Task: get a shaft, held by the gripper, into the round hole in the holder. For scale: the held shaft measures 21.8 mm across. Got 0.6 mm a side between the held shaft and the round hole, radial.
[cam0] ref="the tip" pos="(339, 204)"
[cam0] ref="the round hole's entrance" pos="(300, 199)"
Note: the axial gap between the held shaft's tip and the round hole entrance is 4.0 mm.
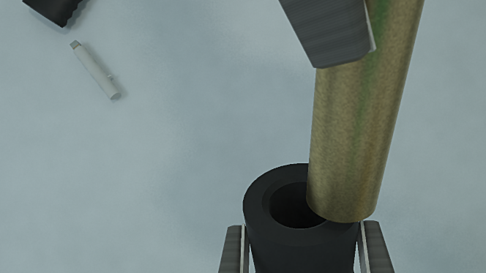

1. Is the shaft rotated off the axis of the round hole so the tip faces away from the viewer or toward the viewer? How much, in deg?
6° toward

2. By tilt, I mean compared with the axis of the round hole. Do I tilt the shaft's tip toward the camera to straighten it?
No.

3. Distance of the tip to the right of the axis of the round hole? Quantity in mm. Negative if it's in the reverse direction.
+13

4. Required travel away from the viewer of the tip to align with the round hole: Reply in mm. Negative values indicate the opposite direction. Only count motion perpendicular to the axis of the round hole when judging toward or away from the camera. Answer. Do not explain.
+6

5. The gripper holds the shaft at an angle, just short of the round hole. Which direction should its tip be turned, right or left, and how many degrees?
Right, 5 degrees

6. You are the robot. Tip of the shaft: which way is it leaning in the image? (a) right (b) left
b
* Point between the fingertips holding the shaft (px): (373, 36)
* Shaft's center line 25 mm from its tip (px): (350, 134)
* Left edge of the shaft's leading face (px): (311, 202)
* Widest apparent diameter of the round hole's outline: 67 px
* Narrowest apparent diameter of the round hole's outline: 46 px
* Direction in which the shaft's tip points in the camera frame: [0.00, 0.80, 0.60]
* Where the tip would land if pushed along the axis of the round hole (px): (339, 212)
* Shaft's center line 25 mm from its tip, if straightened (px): (343, 138)
